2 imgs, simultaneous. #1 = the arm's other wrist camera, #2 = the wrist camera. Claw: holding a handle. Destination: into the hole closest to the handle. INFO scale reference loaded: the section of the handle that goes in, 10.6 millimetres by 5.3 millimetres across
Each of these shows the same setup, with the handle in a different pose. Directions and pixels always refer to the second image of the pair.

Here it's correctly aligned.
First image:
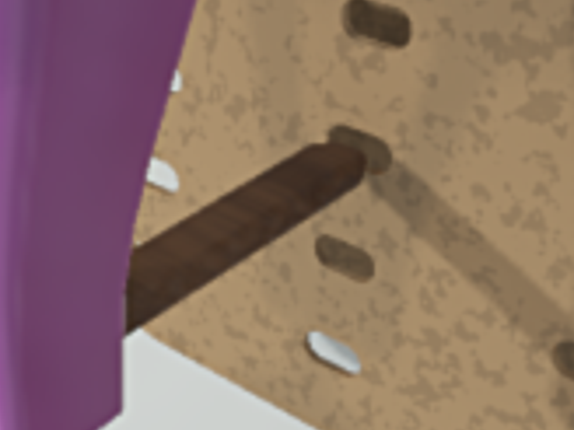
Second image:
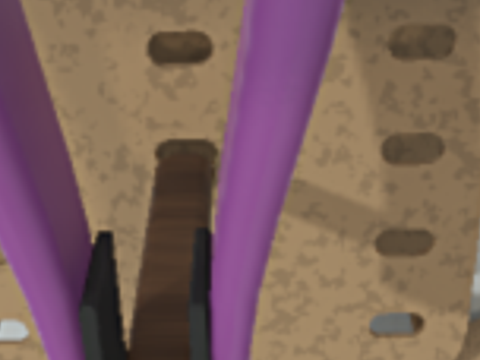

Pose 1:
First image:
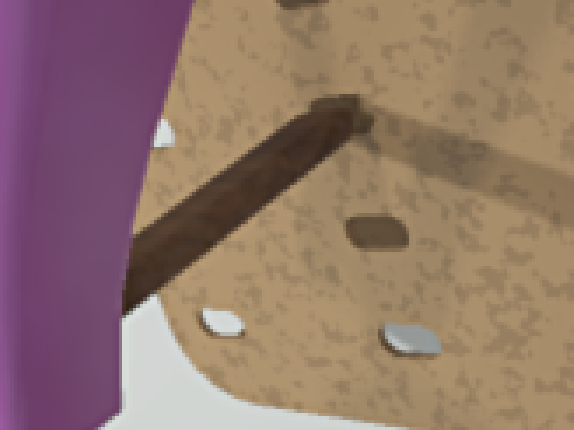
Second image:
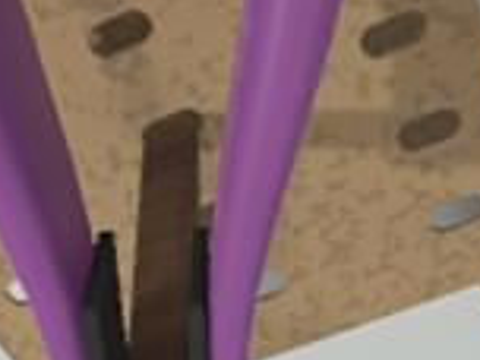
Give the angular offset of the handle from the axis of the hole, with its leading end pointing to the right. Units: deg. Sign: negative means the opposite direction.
0.0
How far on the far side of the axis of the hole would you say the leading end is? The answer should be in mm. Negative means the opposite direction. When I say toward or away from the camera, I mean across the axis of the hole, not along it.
0.2
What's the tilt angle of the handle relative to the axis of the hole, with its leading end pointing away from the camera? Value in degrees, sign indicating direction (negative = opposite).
0.0
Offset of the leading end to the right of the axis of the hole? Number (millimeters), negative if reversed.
-0.3
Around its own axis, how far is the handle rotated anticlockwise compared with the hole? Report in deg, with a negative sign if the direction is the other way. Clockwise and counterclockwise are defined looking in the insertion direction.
0.0
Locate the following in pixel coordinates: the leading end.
(171, 133)
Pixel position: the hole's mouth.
(173, 130)

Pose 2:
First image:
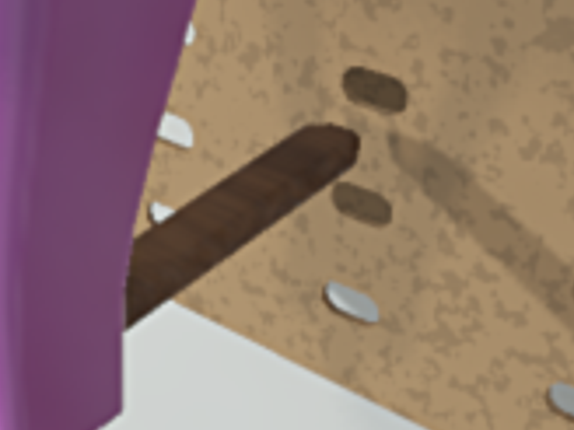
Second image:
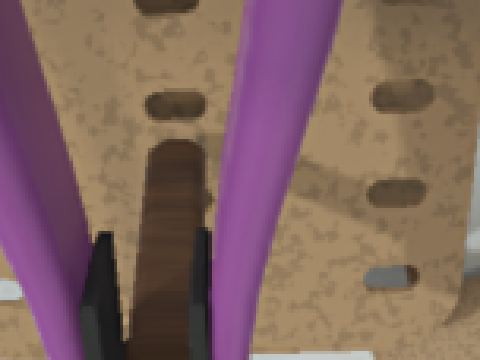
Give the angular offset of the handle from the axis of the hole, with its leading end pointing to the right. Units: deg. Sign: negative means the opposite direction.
-1.5
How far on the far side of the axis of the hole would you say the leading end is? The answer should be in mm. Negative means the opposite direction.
3.9
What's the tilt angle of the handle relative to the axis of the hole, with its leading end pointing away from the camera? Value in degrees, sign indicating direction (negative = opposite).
-1.7
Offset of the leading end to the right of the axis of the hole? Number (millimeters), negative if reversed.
1.2
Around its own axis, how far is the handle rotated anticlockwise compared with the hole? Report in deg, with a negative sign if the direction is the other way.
-1.4
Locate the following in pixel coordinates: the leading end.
(177, 147)
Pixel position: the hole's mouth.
(175, 106)

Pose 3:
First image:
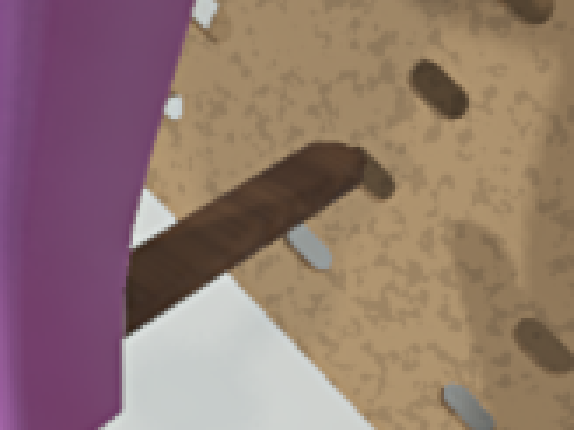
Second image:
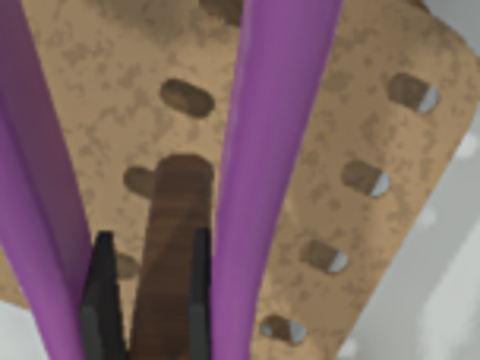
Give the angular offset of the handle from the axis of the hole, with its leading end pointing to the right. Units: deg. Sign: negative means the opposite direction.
4.1
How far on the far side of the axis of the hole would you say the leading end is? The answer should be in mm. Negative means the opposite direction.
4.3
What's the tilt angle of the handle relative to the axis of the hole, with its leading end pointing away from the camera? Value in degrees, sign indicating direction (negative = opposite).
-7.6
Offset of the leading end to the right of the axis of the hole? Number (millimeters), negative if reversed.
-0.9
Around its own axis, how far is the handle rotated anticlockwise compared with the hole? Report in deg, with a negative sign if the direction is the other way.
22.9
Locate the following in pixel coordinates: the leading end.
(185, 160)
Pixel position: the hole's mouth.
(187, 99)

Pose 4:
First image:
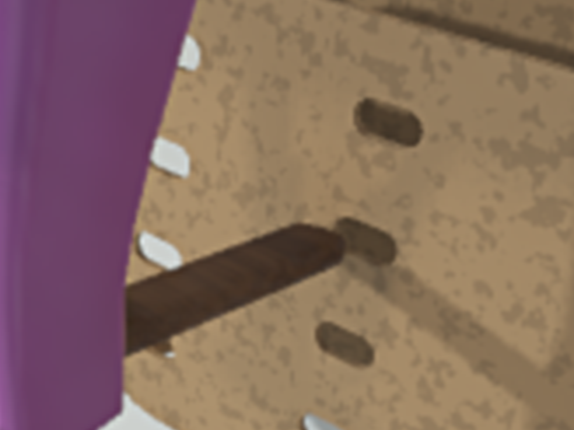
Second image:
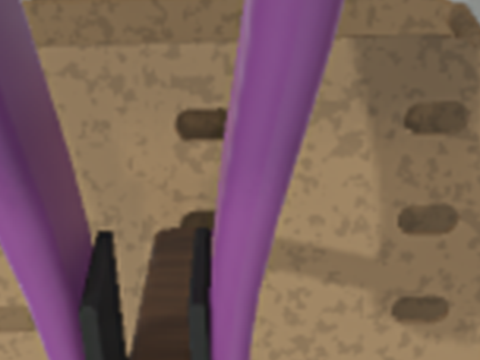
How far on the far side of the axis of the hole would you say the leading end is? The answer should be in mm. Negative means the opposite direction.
2.0
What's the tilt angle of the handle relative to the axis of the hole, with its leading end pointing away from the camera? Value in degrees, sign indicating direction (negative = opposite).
8.2
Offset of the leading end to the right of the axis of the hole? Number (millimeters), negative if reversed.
-5.3
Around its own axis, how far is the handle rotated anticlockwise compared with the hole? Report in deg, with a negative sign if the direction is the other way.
0.0
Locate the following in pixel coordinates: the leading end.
(182, 235)
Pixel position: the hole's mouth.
(210, 225)

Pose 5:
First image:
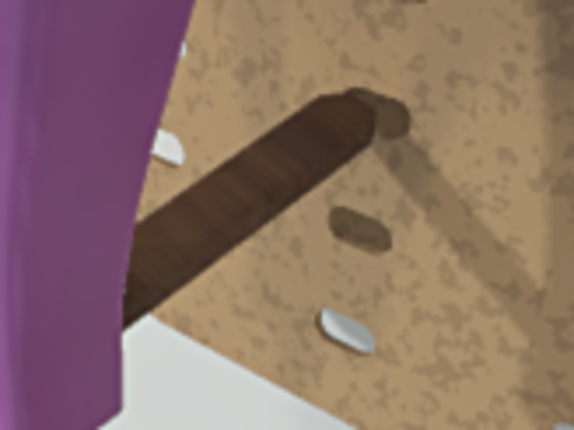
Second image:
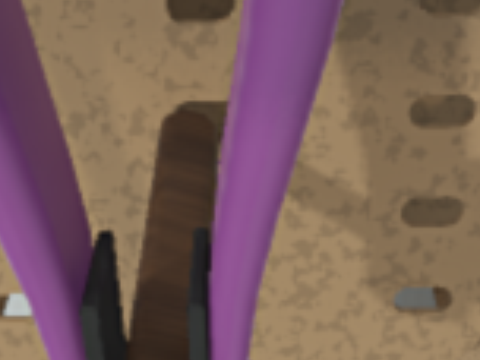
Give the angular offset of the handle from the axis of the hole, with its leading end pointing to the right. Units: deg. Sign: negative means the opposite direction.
0.6
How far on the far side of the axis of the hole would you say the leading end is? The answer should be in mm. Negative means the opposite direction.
0.3
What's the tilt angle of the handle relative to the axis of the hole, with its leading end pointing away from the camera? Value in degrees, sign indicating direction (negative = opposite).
-7.4
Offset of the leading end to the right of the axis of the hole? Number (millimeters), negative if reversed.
-2.4
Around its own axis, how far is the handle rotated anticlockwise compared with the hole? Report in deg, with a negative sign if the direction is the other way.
-18.3
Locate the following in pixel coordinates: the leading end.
(192, 119)
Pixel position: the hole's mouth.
(205, 117)
